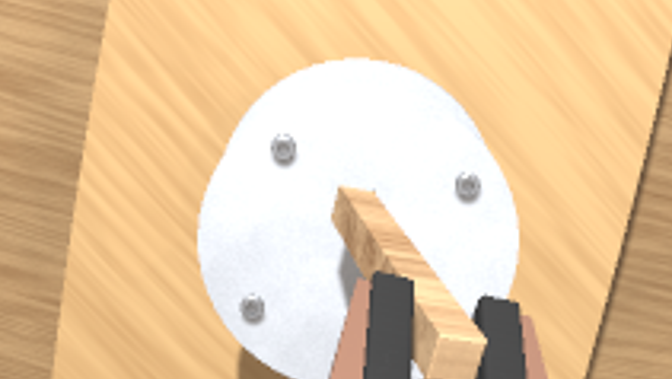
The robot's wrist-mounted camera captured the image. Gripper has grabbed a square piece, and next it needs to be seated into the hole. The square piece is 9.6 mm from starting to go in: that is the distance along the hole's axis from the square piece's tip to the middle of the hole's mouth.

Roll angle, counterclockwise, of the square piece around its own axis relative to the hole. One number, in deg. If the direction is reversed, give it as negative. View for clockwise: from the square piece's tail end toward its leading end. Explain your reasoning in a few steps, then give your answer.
Across its leading end, its midline runs from [347, 221] to [356, 187]
Matched to the hole, that would run from [348, 221] to [355, 187]
So it's rolled about 2° clockwise
Final answer: -2

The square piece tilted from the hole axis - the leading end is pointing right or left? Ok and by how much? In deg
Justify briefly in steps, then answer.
Leading end at [351, 204]
50 mm back along its center line: [412, 295]
If it were straight, that would be at [353, 288]
The difference has a component of 59.3 px right
At about 6.14 px/mm, that's 59.3 / 6.14 = 9.7 mm
Its tail end leans asin(9.7 / 50) = 11° that way, so its leading end points left
Final answer: 11° left

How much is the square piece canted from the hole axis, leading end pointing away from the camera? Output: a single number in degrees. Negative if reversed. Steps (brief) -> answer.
Leading end at [351, 204]
50 mm back along its center line: [412, 295]
If it were straight, that would be at [353, 288]
The difference has a component of 10.7 px away from the camera
At about 5.71 px/mm, that's 10.7 / 5.71 = 1.9 mm
Its tail end leans asin(1.9 / 50) = 2° that way, so its leading end points towards the camera
Final answer: -2

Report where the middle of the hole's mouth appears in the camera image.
[354, 203]

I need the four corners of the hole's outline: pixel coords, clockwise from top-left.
[339, 182], [376, 189], [368, 224], [332, 217]

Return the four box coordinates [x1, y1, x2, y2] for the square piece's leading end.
[330, 184, 373, 224]

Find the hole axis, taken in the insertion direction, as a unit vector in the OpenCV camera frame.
[-0.08, -0.11, 0.99]

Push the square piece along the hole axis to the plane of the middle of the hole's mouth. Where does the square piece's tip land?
[351, 192]
